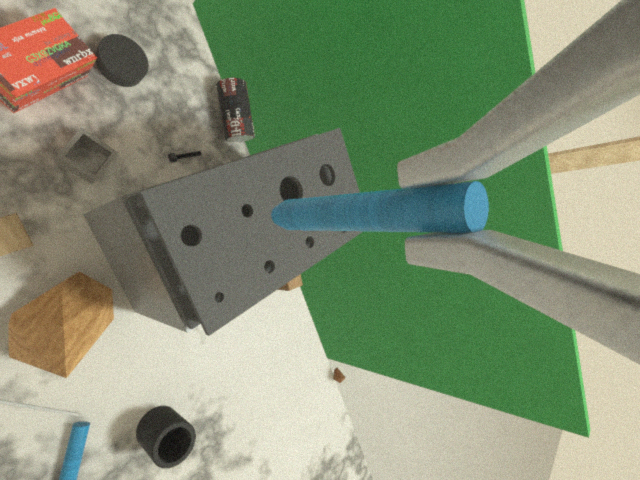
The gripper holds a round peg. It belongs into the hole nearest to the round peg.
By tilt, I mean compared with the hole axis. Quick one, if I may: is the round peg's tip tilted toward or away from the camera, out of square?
Away

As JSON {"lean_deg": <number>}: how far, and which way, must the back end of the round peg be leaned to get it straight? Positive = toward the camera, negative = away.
{"lean_deg": -3}

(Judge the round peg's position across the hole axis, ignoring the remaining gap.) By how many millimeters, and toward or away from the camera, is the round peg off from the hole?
2.9 mm away from the camera.

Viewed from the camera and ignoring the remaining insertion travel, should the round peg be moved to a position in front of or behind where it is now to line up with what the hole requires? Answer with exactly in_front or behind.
in_front

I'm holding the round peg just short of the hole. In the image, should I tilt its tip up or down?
Down

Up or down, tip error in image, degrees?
Up 3°

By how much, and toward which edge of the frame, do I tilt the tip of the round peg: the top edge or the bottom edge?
3° toward the bottom edge

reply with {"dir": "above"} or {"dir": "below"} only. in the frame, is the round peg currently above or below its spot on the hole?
{"dir": "above"}

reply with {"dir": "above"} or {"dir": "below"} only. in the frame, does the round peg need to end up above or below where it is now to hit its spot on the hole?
{"dir": "below"}
